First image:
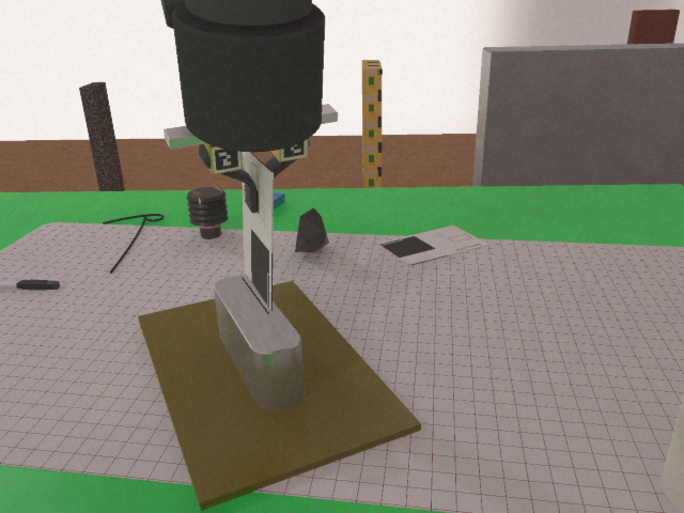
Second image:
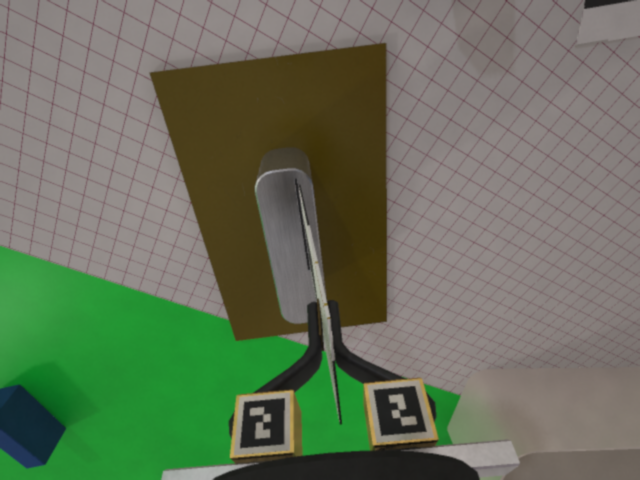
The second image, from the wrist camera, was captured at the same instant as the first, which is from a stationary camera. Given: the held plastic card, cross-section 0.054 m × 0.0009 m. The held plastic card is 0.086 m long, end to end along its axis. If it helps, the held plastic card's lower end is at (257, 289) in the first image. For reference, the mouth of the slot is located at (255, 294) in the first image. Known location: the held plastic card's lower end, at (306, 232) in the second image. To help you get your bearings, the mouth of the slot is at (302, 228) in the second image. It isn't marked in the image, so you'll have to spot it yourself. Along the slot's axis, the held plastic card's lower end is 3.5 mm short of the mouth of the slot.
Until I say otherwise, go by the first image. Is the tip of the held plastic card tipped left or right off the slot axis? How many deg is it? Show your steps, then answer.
Tip at (257, 289)
50 mm back along its center line: (256, 216)
If it were straight, that would be at (250, 215)
The difference has a component of 6.1 px right
At about 1.7 px/mm, that's 6.1 / 1.7 = 3.6 mm
Its rear end leans asin(3.6 / 50) = 4° that way, so its tip points left
Final answer: Left, 4 deg
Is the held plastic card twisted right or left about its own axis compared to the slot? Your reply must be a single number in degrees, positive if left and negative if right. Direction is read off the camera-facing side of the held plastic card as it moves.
0
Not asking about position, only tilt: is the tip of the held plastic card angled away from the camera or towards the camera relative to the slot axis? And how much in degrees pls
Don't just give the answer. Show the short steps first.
Tip at (257, 289)
50 mm back along its center line: (256, 216)
If it were straight, that would be at (250, 215)
The difference has a component of 1.2 px towards the camera
At about 0.59 px/mm, that's 1.2 / 0.59 = 2.0 mm
Its rear end leans asin(2.0 / 50) = 2° that way, so its tip points away from the camera
Final answer: Away, 2 deg
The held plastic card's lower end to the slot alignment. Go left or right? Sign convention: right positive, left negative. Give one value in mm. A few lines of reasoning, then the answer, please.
Tip at (257, 289), slot at (255, 294)
Gap along the axis ≈ 3.5 mm
Pushed straight in, it lands at (257, 294)
Its miss has a component of 2.7 px right
Scale that way ≈ 1.6 px/mm
Offset = 2.7 / 1.6 = 1.7 mm
Final answer: -1.7
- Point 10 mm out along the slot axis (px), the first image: (253, 280)
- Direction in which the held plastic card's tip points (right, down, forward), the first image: [-0.06, 0.89, 0.44]
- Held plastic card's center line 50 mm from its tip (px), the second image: (319, 298)
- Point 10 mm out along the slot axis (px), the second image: (303, 237)
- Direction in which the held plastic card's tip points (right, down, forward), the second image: [-0.13, -0.55, 0.83]
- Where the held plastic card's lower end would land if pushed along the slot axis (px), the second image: (306, 229)
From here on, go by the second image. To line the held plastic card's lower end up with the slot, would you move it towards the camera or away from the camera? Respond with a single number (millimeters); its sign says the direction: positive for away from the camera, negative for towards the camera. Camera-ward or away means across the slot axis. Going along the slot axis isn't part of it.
-0.7
